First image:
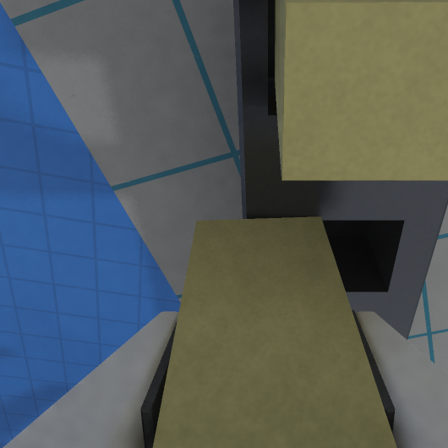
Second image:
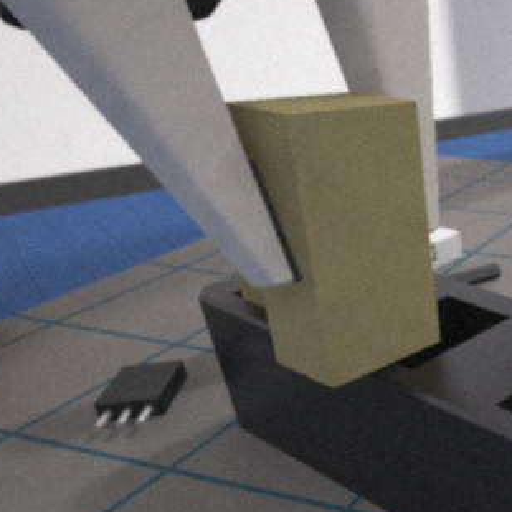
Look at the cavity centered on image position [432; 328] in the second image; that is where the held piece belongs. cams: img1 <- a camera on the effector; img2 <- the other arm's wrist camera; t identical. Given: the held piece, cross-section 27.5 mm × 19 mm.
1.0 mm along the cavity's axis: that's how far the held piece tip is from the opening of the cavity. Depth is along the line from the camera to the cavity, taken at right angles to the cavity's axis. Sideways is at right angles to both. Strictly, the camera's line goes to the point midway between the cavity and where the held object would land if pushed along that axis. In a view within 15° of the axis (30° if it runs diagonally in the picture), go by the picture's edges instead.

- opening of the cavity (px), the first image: (331, 258)
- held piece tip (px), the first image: (259, 252)
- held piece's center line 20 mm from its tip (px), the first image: (263, 319)
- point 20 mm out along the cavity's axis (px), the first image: (347, 325)
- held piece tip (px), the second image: (361, 351)
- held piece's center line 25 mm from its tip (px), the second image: (345, 242)
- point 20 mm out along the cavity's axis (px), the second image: (420, 250)
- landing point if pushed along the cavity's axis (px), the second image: (362, 355)
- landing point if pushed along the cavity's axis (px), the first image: (259, 249)
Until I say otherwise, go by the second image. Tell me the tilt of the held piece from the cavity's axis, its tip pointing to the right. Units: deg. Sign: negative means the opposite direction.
-2
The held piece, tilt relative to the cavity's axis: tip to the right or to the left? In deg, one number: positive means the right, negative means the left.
-2
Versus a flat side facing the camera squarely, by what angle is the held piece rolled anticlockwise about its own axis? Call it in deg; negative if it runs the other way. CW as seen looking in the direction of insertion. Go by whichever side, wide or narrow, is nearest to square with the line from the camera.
33
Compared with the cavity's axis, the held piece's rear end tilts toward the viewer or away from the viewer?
away
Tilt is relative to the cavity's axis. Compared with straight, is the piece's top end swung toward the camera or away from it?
The top end is swung away from the camera.
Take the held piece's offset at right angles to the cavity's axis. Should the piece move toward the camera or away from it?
away
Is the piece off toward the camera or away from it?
toward
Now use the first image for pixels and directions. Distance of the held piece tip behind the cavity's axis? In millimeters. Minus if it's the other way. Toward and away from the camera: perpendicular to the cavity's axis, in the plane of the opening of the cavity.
-5
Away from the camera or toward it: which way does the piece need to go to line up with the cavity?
away
